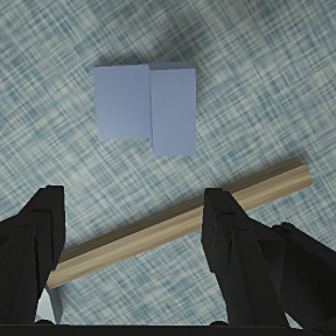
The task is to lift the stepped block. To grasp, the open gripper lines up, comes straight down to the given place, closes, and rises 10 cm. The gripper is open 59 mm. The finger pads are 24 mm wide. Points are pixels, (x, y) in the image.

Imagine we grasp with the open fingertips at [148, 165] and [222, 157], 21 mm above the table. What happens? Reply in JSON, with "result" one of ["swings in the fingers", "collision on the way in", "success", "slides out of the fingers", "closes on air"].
{"result": "closes on air"}
